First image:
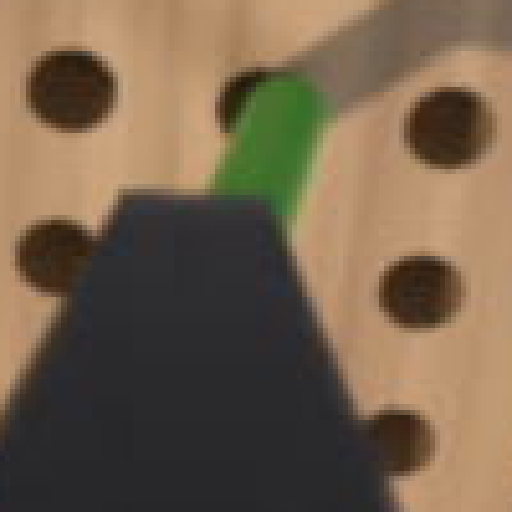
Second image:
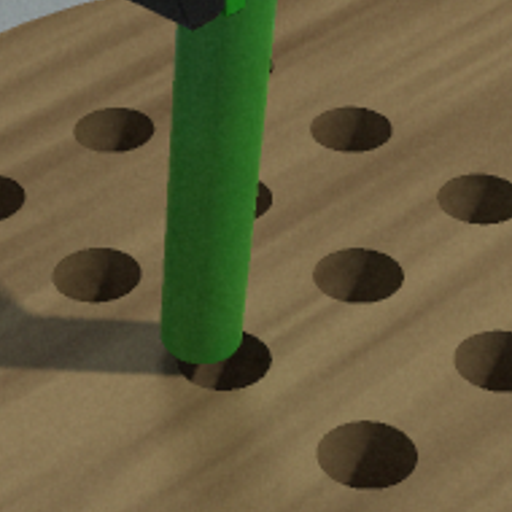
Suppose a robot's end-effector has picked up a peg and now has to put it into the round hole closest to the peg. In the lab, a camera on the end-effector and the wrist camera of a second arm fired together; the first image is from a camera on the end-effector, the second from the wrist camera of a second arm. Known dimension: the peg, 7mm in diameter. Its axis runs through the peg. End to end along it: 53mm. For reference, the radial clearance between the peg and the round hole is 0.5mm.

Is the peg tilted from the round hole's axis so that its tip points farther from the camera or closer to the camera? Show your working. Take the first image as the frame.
Tip at (286, 114)
10 mm back along its center line: (269, 156)
If it were straight, that would be at (289, 166)
The difference has a component of 10.0 px closer to the camera
At about 11.3 px/mm, that's 10.0 / 11.3 = 0.9 mm
Its tail end leans asin(0.9 / 10) = 5° that way, so its tip points farther from the camera
Answer: farther
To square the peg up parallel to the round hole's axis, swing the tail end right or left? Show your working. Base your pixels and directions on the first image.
Tip at (286, 114)
10 mm back along its center line: (269, 156)
If it were straight, that would be at (289, 166)
The difference has a component of 19.4 px left
At about 12.54 px/mm, that's 19.4 / 12.54 = 1.5 mm
Its tail end leans asin(1.5 / 10) = 9° that way, so its tip points right
Answer: right
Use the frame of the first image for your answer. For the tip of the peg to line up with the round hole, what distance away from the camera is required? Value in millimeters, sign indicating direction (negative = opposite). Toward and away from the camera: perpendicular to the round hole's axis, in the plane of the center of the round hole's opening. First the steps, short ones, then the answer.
The first image: tip at (286, 114), round hole at (261, 110)
The second image: tip at (200, 332), round hole at (224, 359)
Let g be the gap along the axis, d the offset away from the first image's camera, and s the offset to the right in the first image
s ≈ 2.1 mm
In the first image it looks 0.5 mm out along the axis: 0.41 g + 0.91 d - 0.02 s = 0.5
In the second image it looks 2.3 mm out along the axis: 0.76 g + 0.51 d + 0.39 s = 2.3
Solving: g = 2.2 mm, d = -0.4 mm
Answer: 0.4
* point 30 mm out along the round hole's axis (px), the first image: (267, 287)
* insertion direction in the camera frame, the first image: [0.00, -0.36, 0.93]
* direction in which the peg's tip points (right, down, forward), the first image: [0.16, -0.28, 0.95]
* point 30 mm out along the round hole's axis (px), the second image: (220, 53)
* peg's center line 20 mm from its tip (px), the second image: (214, 161)
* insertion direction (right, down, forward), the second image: [0.04, 0.74, 0.67]
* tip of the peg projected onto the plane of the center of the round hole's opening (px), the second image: (201, 352)
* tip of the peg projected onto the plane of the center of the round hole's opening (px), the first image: (285, 104)
